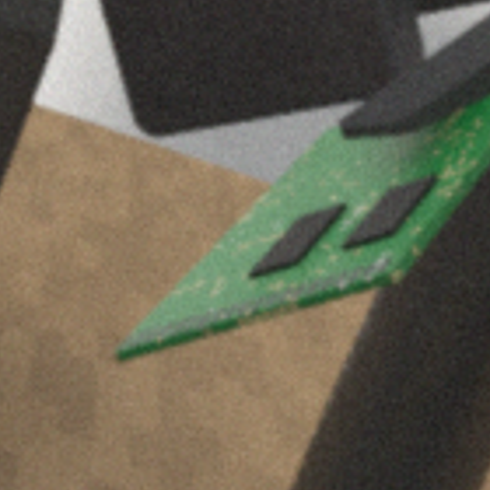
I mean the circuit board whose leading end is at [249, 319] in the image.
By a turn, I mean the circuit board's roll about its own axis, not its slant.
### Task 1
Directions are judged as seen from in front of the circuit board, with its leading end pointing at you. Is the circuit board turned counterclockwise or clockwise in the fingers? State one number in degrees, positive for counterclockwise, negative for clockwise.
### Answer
10
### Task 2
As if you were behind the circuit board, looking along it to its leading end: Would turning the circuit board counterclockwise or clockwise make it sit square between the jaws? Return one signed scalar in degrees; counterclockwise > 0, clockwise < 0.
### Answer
10
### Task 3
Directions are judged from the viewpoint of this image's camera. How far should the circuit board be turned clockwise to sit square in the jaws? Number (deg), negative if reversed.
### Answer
10
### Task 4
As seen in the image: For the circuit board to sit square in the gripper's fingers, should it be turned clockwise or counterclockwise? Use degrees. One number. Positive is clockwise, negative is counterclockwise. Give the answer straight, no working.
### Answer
10
